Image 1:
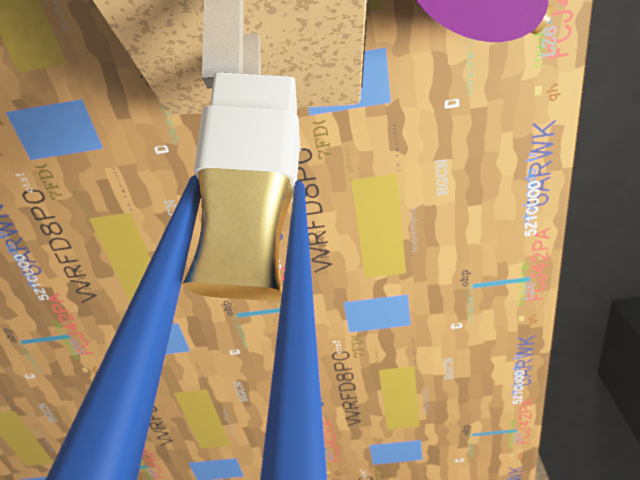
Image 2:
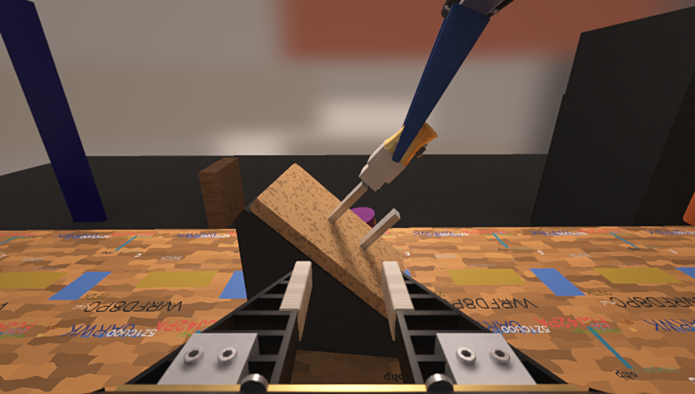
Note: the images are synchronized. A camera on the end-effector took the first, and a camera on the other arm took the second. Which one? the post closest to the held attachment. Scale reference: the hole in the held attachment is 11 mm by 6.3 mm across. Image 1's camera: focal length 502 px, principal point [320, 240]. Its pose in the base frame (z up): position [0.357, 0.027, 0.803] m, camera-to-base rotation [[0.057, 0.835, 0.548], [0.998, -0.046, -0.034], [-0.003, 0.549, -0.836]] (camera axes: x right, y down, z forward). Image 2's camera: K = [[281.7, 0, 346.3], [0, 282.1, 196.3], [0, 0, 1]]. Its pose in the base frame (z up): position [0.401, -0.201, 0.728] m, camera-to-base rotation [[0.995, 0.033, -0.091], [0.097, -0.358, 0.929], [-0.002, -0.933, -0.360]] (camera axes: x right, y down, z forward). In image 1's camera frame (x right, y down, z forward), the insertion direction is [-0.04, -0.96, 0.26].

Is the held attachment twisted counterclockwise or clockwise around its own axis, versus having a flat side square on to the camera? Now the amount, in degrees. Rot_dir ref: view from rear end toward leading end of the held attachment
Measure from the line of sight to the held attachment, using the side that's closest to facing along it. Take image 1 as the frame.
counterclockwise, 10 degrees

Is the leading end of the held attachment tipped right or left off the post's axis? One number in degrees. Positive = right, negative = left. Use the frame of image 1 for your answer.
6

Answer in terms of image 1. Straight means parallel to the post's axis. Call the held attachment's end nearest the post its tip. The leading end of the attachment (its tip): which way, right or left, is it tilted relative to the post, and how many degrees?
Right, 6°

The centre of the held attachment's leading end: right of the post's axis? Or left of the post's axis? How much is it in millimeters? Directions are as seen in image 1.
right, 9.7 mm

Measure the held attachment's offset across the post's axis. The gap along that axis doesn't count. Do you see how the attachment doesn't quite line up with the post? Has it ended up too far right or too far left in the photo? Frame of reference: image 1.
It's ended up too far right.

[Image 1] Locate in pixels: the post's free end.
[222, 82]

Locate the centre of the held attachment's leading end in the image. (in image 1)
[257, 91]

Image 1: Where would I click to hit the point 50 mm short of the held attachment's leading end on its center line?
[238, 264]

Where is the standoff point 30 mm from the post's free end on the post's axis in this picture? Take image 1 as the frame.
[221, 181]

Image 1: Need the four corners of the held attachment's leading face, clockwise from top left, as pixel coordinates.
[213, 71], [294, 76], [297, 109], [224, 104]

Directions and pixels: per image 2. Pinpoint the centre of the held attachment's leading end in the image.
[369, 179]

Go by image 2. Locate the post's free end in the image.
[365, 184]

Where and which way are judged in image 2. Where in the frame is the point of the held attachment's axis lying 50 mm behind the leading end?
[417, 131]

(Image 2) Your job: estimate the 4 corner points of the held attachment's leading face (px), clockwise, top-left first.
[363, 167], [378, 182], [375, 192], [358, 176]

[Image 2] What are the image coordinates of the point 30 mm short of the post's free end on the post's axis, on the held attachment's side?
[393, 155]

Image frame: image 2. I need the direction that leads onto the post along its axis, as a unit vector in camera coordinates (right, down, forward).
[-0.66, 0.68, 0.33]

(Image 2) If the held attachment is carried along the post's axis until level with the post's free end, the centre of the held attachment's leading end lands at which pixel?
[366, 181]

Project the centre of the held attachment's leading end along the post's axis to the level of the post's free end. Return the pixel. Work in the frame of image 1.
[257, 82]

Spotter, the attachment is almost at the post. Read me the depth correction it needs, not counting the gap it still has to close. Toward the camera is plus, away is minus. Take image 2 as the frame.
+9.7 mm
